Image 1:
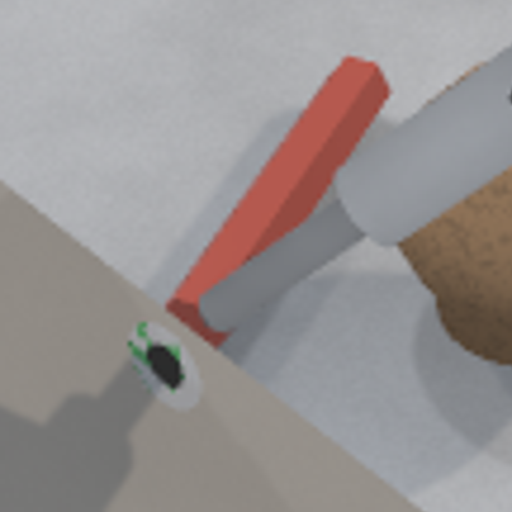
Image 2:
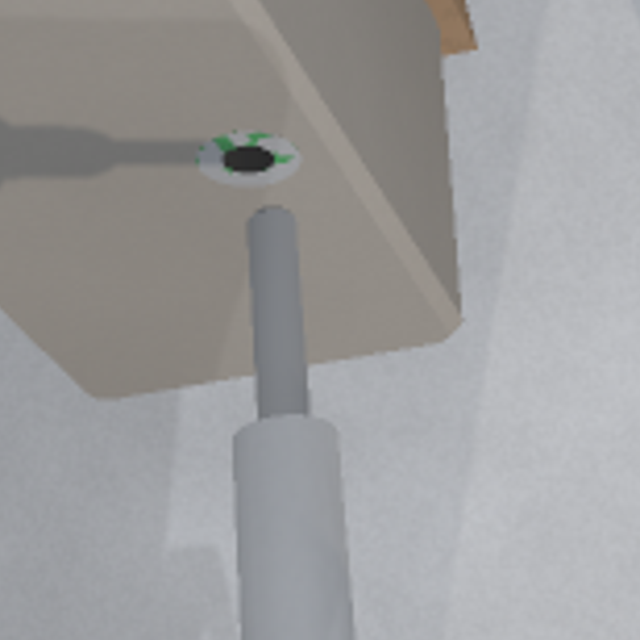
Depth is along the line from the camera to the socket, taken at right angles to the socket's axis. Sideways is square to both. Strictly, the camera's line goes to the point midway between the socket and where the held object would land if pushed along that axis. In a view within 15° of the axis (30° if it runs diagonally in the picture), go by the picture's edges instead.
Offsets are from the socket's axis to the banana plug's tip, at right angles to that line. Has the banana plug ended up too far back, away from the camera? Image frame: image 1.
Yes
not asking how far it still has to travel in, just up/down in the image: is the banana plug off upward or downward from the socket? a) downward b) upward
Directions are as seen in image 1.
b
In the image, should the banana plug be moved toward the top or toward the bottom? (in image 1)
Bottom
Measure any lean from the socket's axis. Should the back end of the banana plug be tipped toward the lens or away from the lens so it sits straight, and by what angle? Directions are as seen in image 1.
Toward the lens, 3°
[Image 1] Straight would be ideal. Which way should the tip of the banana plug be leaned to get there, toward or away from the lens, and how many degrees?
Away from the lens, 3°
